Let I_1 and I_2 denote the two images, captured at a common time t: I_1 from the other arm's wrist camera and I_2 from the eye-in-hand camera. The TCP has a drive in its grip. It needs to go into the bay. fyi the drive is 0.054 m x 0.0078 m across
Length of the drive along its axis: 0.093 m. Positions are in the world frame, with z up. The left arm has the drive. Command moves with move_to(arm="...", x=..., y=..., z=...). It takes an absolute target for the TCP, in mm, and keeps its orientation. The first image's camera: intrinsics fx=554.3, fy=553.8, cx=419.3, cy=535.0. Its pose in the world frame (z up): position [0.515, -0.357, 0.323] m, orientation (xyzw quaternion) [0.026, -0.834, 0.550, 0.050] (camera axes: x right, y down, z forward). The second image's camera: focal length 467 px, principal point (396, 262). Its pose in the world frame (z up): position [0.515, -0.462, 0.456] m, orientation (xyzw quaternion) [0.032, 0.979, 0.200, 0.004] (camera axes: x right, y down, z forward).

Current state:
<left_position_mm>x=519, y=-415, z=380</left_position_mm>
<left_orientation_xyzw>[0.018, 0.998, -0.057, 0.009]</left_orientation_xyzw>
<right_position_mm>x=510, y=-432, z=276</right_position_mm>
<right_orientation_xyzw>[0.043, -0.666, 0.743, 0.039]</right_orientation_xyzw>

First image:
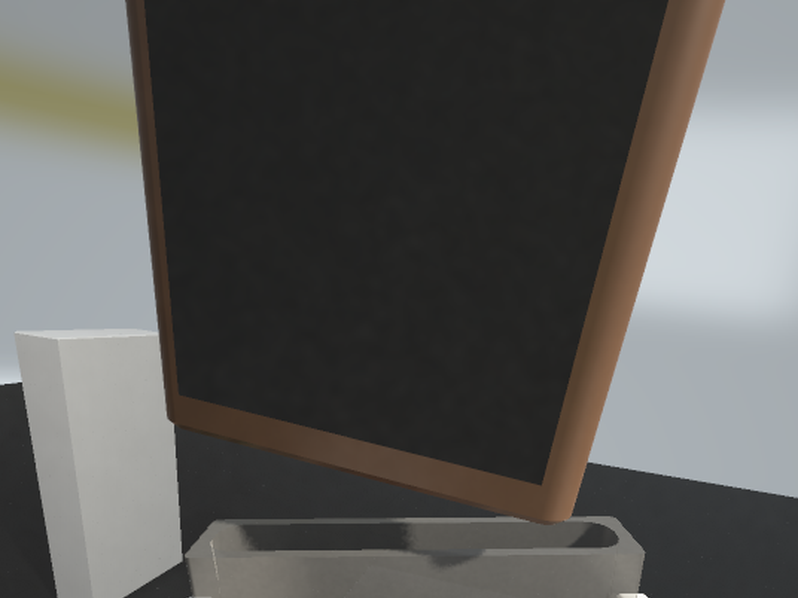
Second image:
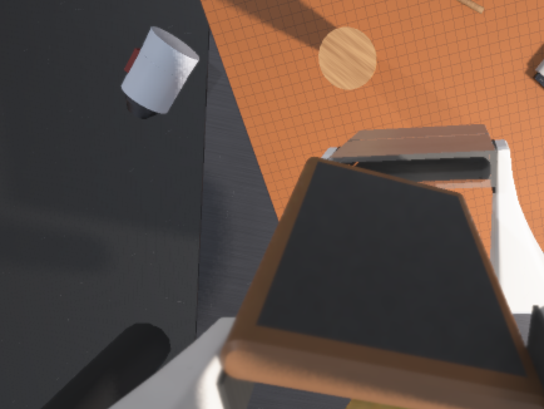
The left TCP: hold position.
move_to(arm="left", x=519, y=-415, z=380)

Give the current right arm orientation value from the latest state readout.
[0.043, -0.666, 0.743, 0.039]
